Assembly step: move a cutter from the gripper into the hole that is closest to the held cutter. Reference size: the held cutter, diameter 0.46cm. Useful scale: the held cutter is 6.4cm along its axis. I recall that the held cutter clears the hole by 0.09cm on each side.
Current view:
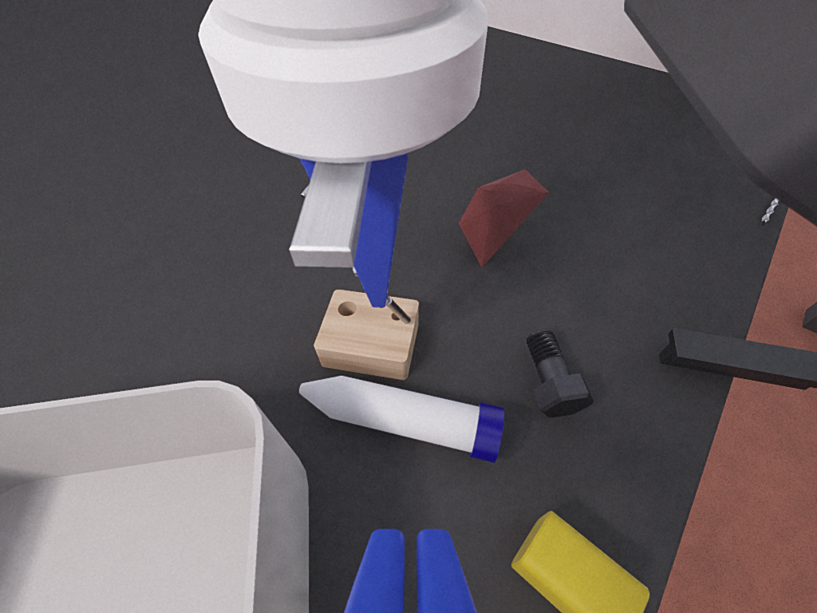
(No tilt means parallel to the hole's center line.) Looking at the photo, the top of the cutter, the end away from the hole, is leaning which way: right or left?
left
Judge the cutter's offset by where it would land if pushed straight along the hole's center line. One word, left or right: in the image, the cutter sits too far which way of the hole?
right
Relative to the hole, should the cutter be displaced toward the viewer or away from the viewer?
Away from the viewer
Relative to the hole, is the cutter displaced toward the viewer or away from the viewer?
Toward the viewer
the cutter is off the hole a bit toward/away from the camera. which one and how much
toward, 6 mm
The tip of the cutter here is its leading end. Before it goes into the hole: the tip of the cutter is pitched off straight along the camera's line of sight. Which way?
Away from the lens
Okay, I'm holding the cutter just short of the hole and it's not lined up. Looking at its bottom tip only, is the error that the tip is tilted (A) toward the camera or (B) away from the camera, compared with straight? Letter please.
B
